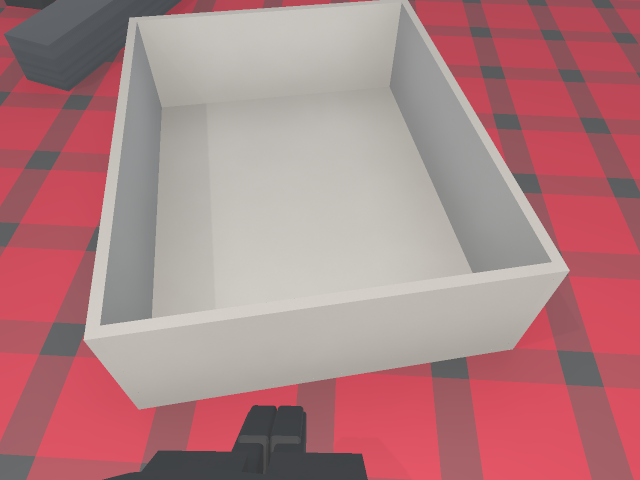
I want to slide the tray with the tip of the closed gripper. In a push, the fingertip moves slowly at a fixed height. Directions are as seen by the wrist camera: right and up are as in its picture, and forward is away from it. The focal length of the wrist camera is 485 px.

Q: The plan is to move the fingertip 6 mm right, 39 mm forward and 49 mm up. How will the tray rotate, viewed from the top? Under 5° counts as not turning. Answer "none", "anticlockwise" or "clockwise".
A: none

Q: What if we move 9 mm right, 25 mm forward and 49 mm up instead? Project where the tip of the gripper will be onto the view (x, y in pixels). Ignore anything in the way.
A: [311, 263]

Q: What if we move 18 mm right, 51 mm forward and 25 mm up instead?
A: [337, 325]
